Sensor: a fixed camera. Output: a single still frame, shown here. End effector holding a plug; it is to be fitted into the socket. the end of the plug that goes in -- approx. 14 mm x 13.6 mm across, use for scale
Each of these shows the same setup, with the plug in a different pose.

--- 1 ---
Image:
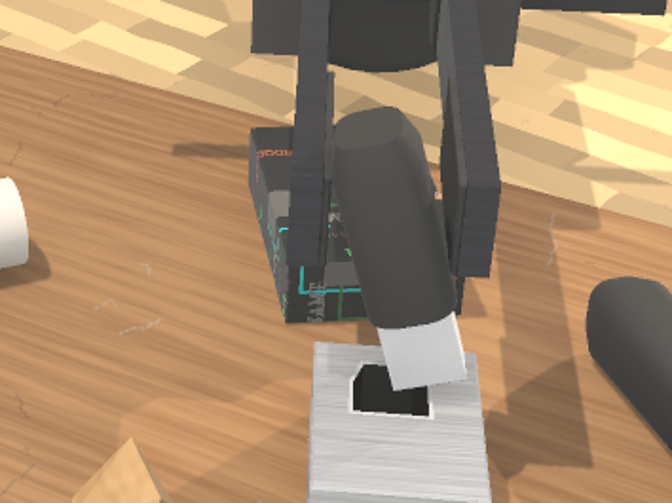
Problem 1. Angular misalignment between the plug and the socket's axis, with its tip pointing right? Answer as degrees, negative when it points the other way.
+17
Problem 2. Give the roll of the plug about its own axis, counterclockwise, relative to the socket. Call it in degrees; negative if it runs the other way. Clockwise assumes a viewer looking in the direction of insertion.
0
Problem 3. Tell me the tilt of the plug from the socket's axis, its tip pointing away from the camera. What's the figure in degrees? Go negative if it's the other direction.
0
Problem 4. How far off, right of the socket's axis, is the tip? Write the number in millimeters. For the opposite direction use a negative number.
+7
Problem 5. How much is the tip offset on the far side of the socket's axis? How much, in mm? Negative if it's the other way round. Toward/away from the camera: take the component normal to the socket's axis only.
+7

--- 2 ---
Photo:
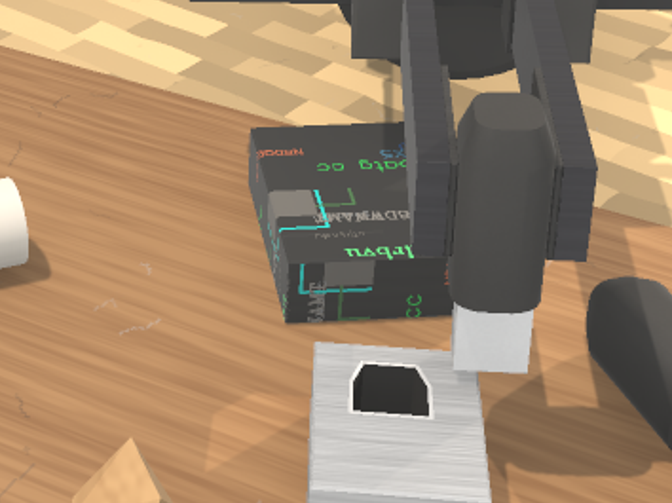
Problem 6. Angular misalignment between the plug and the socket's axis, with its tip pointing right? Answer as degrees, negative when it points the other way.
+2
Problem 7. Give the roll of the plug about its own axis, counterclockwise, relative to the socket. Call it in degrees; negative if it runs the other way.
0
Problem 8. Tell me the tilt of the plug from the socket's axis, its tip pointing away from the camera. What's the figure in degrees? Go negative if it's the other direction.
-1
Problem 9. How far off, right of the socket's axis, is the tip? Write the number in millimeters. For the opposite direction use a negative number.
+17
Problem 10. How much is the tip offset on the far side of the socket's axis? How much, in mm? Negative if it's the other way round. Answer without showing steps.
+12

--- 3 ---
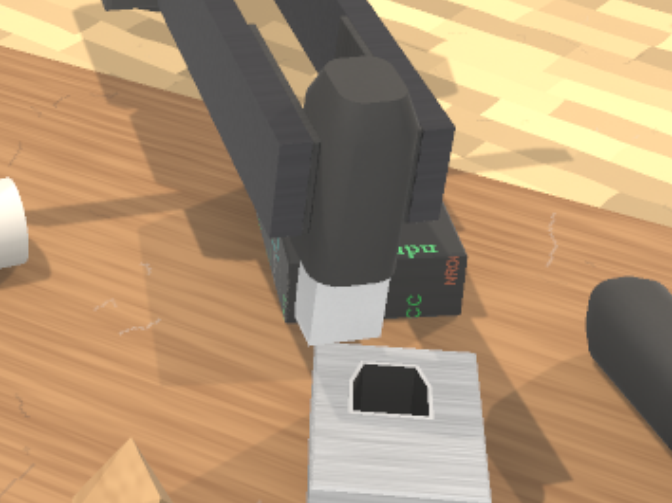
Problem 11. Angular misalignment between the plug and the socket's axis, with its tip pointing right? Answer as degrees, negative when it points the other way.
-3
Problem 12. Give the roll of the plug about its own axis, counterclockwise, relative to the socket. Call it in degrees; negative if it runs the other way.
+20
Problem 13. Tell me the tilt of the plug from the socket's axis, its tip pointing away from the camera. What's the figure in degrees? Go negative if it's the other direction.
+4
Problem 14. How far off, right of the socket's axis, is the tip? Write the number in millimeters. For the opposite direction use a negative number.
-12
